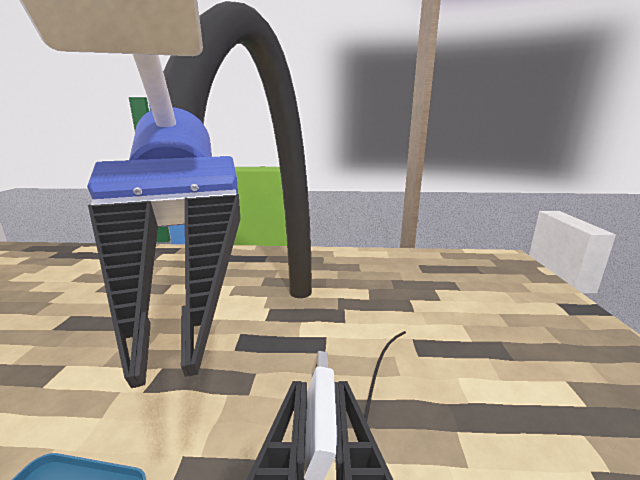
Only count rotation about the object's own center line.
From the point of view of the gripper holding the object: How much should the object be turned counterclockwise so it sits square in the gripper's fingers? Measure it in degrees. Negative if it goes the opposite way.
16

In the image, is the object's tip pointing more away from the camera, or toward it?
Away

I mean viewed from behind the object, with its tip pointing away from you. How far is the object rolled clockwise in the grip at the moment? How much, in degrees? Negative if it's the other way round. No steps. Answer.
16
